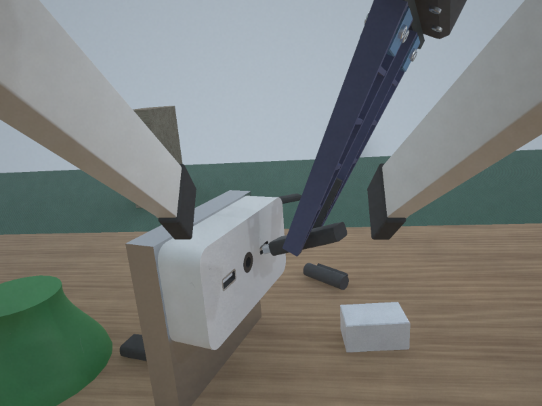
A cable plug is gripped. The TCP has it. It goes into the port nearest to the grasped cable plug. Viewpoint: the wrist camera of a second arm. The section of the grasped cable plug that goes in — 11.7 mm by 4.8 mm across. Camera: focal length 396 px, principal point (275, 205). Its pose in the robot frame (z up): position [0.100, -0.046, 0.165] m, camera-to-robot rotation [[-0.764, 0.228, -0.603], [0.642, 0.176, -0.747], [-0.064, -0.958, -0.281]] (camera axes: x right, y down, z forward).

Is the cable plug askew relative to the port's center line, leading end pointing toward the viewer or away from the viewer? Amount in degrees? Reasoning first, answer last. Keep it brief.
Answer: If it were straight, the cable plug would be seen about 67° from end-on
It's seen about 56° from end-on
Its tail end leans 67 - 56 = 11° toward the viewer, so its leading end points away from the viewer
Final answer: 11° away
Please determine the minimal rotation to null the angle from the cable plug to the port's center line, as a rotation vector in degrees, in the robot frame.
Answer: [-17, -9, 4]
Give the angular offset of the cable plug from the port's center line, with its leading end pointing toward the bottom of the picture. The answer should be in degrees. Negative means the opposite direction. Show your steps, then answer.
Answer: Leading end at (267, 248)
30 mm back along its center line: (310, 238)
If it were straight, that would be at (315, 253)
The difference has a component of 14.2 px toward the top of the picture
At about 1.77 px/mm, that's 14.2 / 1.77 = 8.0 mm
Its tail end leans asin(8.0 / 30) = 15° that way, so its leading end points toward the bottom of the picture
Final answer: 15
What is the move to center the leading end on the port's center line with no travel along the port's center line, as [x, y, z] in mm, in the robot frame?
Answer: [-2.5, -1.3, -1.1]
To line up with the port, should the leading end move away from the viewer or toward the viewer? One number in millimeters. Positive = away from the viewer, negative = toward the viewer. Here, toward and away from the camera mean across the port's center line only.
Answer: 3.0
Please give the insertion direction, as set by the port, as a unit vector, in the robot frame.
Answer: [0.46, -0.89, 0.00]
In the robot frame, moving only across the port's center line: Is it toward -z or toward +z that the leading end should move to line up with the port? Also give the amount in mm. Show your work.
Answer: Move toward the bottom of the picture ≈ -0.1 mm, along [0.37, 0.19, -0.91]
Move away from the viewer ≈ 3.0 mm, along [-0.81, -0.42, -0.41]
z: -0.1 × -0.91 + 3.0 × -0.41 = -1.1 mm
Final answer: 1.1 mm -z
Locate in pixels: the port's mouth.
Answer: (264, 247)
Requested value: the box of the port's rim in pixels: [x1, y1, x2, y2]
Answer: [259, 240, 268, 254]
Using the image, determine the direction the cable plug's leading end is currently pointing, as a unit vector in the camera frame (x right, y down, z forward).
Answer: [-0.82, 0.24, 0.52]
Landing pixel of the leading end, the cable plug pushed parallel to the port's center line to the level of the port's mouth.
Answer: (262, 247)
